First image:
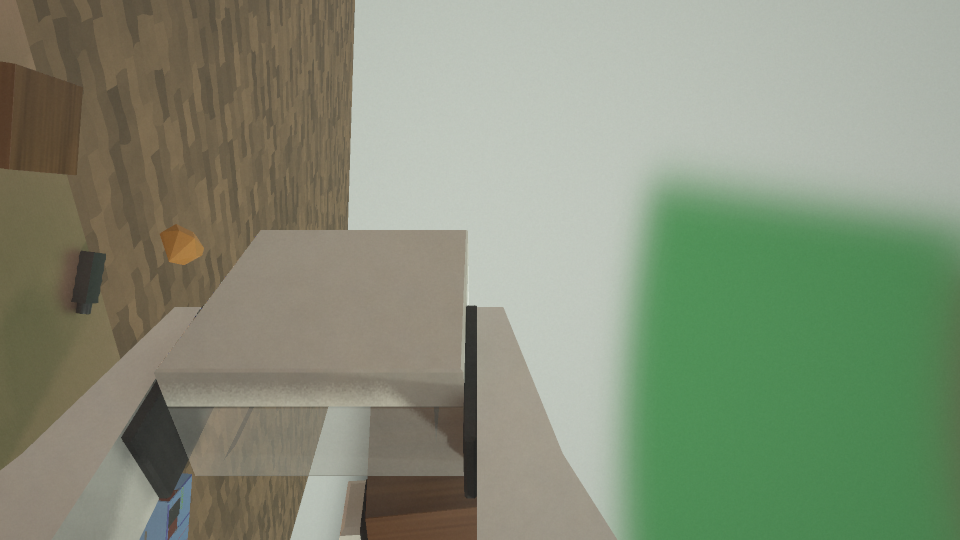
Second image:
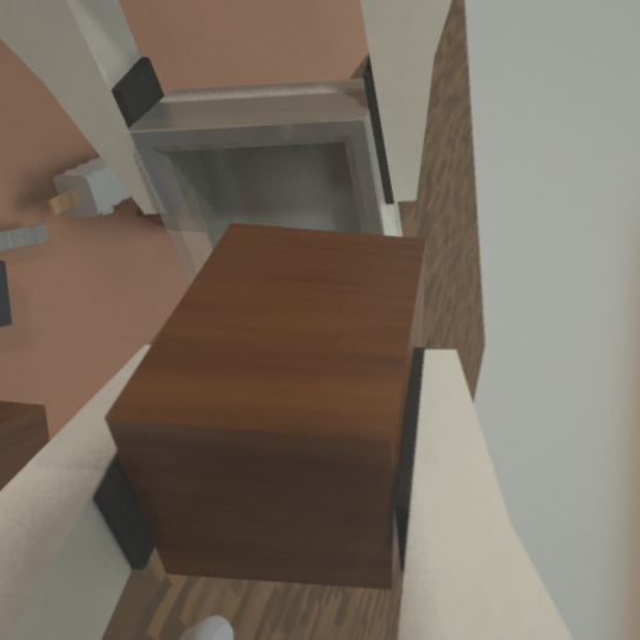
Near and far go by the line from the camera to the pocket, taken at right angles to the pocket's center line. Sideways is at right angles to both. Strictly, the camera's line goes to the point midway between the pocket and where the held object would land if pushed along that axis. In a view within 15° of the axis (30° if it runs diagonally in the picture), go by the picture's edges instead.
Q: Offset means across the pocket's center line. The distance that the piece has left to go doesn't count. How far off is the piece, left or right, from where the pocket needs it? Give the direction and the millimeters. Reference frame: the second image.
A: 15.8 mm right
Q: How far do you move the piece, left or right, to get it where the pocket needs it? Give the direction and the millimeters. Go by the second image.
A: 15.8 mm left
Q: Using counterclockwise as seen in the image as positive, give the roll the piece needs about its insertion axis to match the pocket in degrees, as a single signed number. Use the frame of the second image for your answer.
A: 8
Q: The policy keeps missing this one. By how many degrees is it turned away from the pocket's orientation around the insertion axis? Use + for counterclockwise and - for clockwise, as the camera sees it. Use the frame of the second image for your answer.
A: -8°
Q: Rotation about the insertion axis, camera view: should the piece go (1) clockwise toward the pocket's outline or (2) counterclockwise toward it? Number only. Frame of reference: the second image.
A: 2
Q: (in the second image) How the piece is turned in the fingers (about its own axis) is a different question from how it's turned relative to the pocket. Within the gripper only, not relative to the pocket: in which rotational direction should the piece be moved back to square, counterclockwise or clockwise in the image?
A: Counterclockwise
